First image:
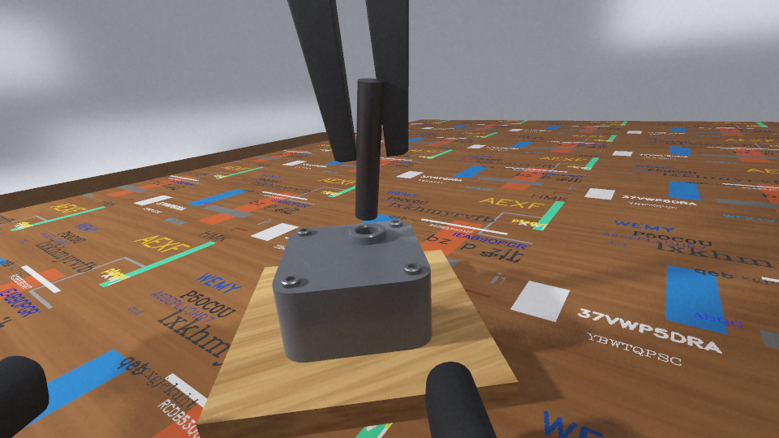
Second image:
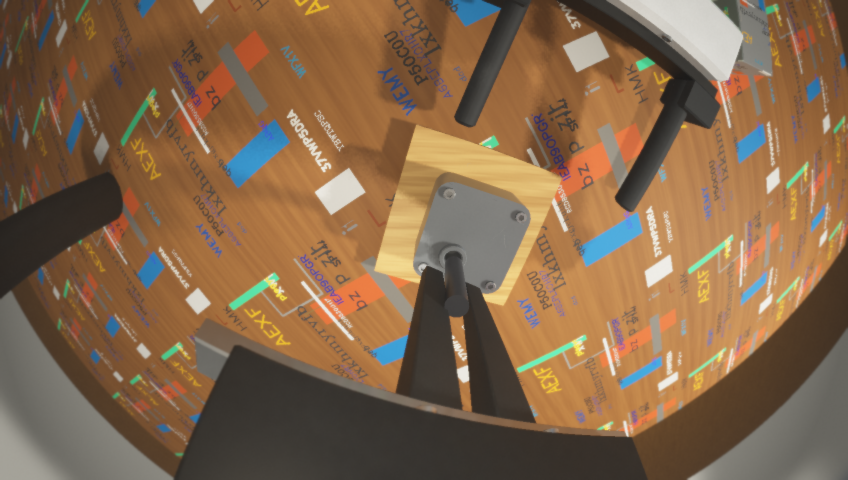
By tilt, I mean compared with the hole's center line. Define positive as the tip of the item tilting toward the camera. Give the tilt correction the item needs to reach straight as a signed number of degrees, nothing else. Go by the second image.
10.9
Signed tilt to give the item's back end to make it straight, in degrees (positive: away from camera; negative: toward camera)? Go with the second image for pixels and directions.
+10.9°
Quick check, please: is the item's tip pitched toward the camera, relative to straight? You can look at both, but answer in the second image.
No
